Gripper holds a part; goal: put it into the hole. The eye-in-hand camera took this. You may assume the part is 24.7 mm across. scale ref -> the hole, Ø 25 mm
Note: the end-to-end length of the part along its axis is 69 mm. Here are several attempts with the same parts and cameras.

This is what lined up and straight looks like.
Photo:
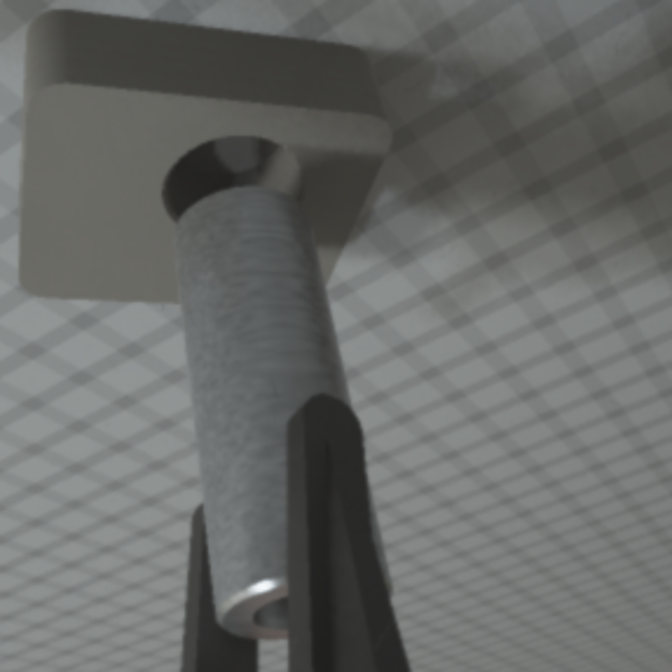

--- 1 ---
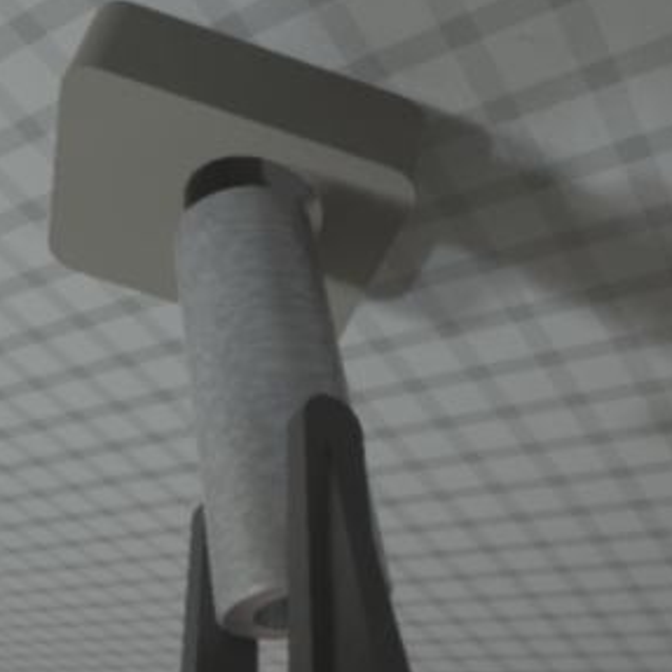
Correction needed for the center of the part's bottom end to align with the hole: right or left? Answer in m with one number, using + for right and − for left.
0.001
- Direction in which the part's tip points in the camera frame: [-0.14, -0.83, 0.54]

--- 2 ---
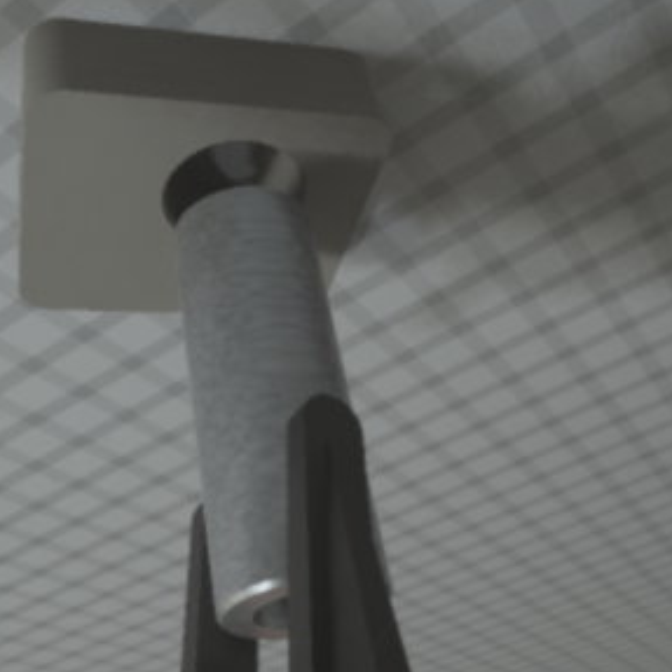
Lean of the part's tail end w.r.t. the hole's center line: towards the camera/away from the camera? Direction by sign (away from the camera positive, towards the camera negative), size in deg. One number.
1
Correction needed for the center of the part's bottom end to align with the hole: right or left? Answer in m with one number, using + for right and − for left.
0.000
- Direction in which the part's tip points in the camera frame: [-0.14, -0.83, 0.54]

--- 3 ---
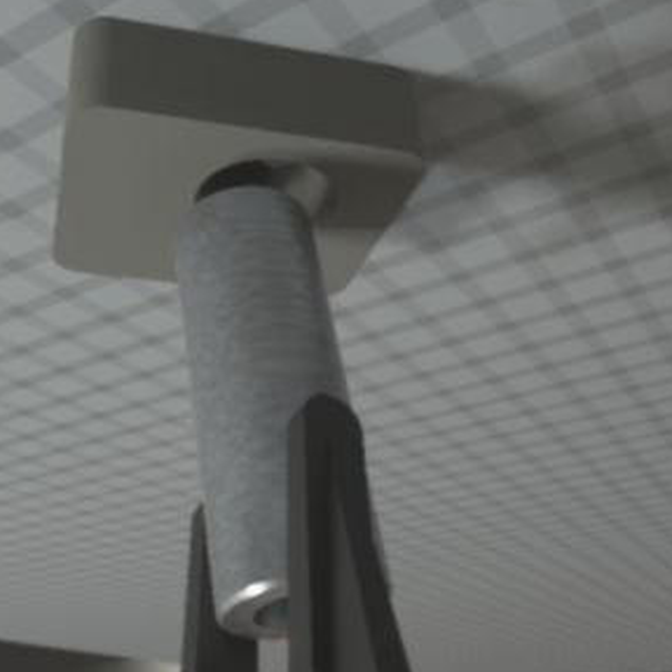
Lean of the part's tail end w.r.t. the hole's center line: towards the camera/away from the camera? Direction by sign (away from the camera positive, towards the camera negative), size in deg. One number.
-9
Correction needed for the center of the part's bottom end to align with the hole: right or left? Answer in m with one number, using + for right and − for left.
0.004
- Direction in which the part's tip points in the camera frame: [-0.14, -0.83, 0.54]

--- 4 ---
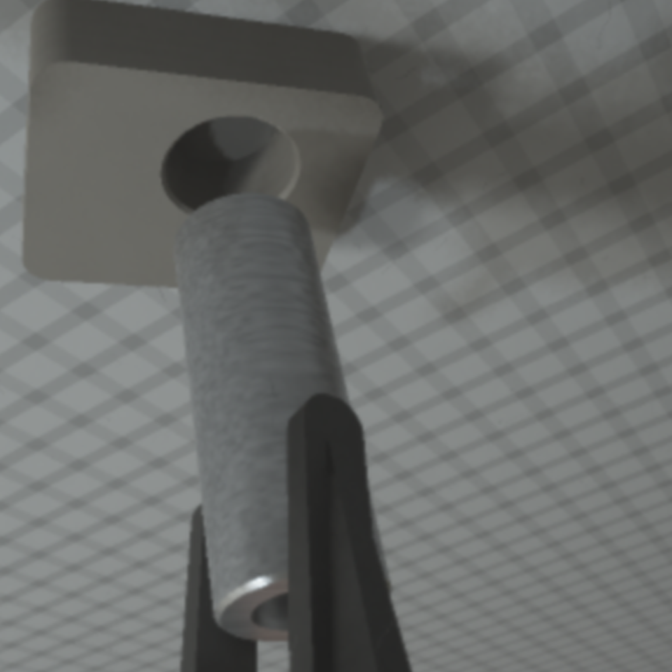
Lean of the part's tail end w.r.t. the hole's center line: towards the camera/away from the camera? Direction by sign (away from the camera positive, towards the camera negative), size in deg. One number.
0
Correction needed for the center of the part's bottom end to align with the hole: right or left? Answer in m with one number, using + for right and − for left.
0.000
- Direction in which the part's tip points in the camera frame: [-0.14, -0.81, 0.57]

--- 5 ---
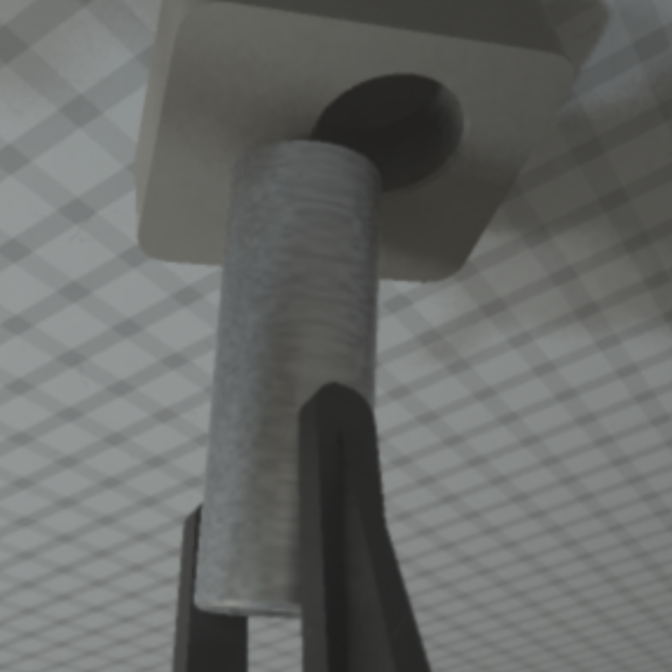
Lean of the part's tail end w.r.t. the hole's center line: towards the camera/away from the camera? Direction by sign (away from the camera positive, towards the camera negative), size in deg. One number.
15
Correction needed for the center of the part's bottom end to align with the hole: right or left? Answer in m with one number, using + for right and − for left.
0.015
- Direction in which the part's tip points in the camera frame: [0.06, -0.95, 0.29]

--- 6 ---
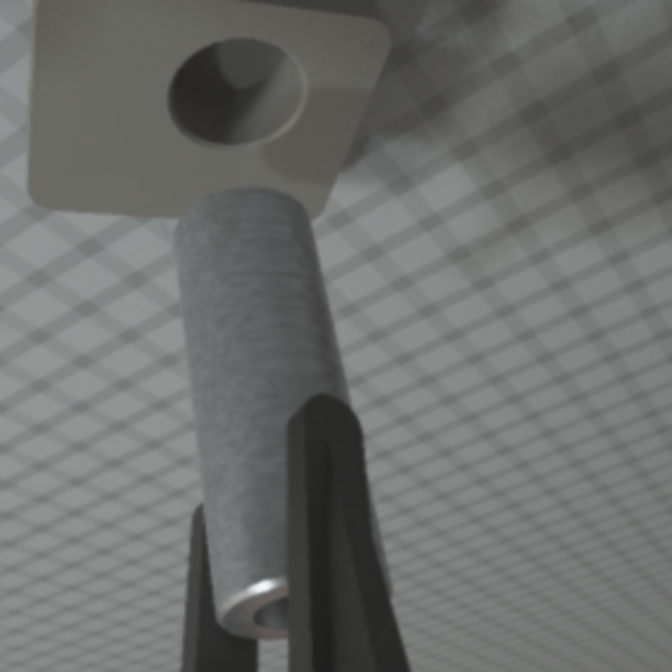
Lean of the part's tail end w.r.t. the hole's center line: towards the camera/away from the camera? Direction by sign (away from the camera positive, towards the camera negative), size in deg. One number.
0
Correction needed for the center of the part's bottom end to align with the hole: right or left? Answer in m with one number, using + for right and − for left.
0.004
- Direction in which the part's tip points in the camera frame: [-0.14, -0.83, 0.54]

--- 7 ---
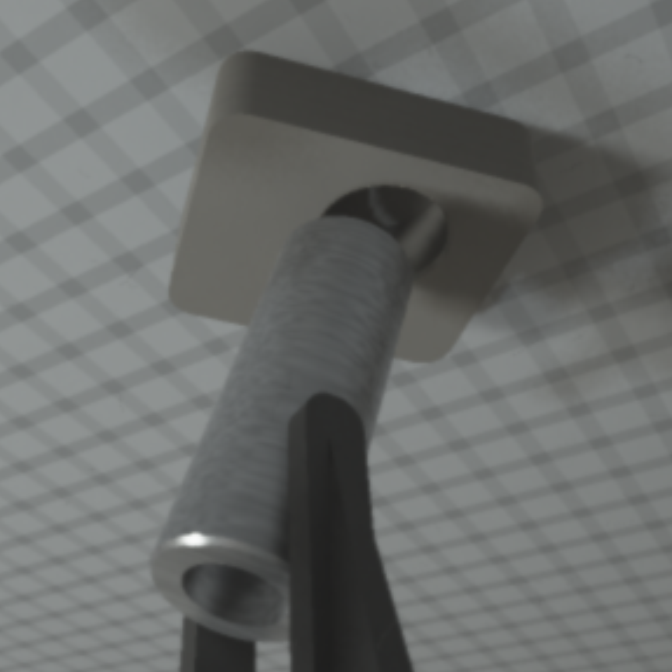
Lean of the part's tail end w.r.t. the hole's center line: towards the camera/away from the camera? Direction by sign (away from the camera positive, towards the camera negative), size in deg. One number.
-6
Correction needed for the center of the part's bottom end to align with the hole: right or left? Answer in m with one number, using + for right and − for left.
0.007
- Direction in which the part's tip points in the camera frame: [0.27, -0.71, 0.66]
